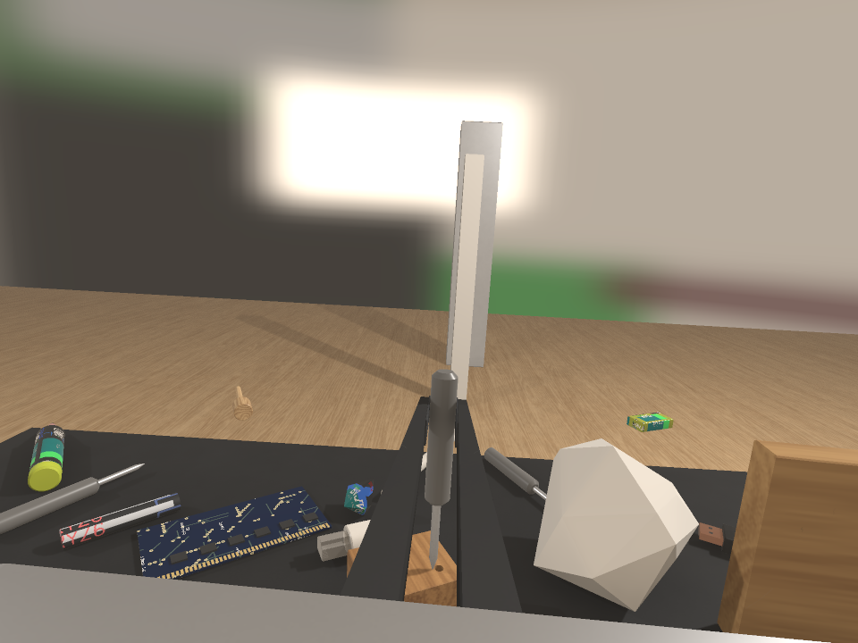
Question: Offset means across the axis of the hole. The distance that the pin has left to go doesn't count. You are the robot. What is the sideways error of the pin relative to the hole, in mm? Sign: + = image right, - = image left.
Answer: -2.7 mm

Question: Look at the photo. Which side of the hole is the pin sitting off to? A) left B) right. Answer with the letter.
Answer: A

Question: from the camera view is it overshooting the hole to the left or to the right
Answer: to the left

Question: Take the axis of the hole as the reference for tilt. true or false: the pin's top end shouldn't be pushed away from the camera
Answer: true

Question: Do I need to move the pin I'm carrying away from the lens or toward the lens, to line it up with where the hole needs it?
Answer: I need to move it away from the lens.

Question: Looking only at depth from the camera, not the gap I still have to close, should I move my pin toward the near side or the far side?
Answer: Toward the far side.

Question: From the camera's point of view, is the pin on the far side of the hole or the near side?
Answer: The near side
